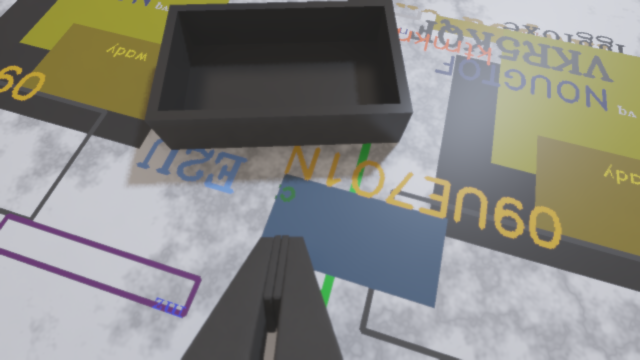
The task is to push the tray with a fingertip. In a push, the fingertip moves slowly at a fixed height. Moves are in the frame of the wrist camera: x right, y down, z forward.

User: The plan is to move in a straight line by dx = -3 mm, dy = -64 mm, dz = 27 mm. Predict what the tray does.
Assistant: It slides along with almost no turn.

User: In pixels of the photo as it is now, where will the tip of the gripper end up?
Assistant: [283, 81]

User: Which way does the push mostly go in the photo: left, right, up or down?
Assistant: up

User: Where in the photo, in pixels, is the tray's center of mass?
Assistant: [284, 78]
